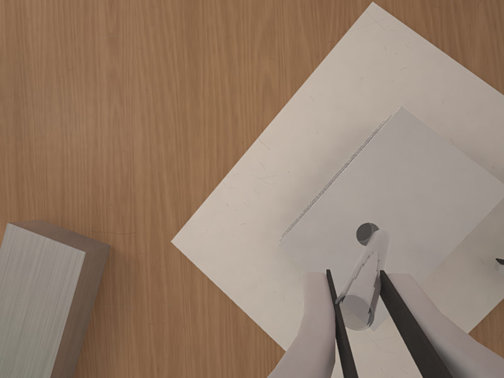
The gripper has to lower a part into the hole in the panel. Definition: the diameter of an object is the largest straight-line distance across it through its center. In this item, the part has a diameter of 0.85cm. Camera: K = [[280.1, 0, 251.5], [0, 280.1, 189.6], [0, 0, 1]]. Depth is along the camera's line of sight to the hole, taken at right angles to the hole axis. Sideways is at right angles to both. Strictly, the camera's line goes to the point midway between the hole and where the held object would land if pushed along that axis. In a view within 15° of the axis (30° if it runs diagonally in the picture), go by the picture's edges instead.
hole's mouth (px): [368, 234]
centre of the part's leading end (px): [381, 238]
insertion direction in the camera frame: [0.15, 0.01, 0.99]
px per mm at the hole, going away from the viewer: 2.0
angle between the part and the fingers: 22.3 deg
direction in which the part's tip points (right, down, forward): [0.48, -0.04, 0.88]
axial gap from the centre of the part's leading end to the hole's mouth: 13.4 mm
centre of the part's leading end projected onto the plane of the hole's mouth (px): [373, 234]
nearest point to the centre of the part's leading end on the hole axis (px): [376, 238]
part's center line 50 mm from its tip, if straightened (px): [430, 264]
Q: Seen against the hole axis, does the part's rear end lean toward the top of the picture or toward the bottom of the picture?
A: down
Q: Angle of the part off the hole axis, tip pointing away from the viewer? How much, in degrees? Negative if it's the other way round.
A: 16.2
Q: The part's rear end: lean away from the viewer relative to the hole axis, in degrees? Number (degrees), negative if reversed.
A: -16.2
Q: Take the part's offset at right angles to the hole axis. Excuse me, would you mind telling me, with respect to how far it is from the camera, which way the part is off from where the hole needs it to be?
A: Too far from the camera
